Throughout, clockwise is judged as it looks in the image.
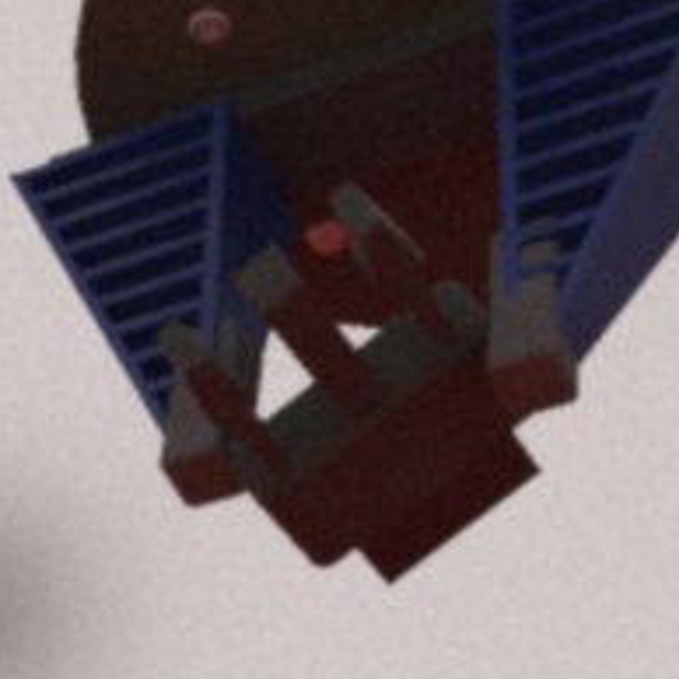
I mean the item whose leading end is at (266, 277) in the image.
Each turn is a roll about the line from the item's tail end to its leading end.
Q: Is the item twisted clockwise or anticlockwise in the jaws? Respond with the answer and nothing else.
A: anticlockwise
